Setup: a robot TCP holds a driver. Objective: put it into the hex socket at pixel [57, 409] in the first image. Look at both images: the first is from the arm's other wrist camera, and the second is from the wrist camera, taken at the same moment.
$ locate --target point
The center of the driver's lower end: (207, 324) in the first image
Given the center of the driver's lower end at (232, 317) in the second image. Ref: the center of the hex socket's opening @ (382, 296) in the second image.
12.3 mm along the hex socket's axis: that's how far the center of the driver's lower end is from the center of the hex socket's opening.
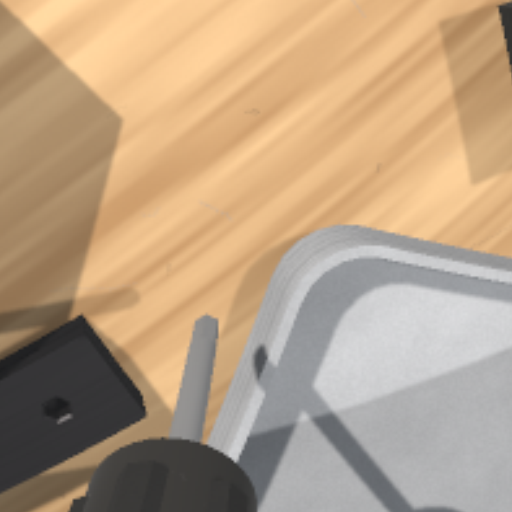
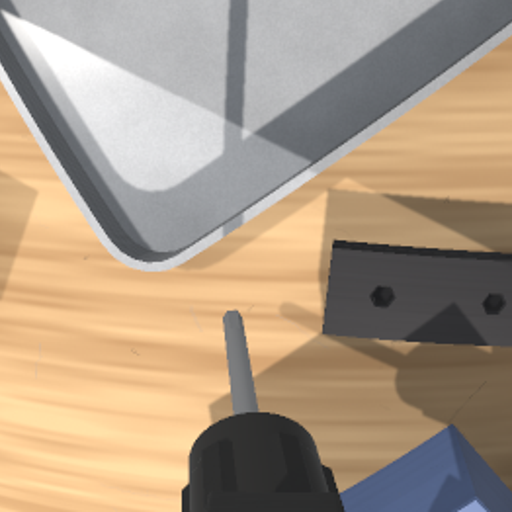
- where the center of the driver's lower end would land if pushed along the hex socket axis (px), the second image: (239, 302)
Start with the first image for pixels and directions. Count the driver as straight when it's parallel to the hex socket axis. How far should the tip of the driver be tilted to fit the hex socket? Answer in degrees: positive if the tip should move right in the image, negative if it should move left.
-15°
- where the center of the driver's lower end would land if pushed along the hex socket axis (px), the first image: (195, 300)
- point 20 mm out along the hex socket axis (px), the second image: (387, 321)
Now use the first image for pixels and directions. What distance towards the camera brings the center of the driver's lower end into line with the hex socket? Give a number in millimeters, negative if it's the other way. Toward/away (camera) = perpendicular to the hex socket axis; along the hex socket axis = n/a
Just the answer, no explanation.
-18.6
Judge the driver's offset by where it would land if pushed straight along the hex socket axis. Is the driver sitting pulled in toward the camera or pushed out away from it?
Pulled in toward the camera, 18.6 mm.
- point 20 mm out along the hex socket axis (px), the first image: (60, 461)
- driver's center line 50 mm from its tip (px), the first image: (177, 477)
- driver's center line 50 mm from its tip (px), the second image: (250, 440)
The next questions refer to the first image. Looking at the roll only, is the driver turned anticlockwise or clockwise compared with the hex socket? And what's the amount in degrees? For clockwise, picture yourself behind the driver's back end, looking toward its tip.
anticlockwise, 5 degrees
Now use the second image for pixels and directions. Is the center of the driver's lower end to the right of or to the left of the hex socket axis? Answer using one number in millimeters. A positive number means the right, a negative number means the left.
-36.0
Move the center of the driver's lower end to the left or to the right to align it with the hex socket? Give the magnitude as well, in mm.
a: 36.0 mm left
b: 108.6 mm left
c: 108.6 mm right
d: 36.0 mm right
d
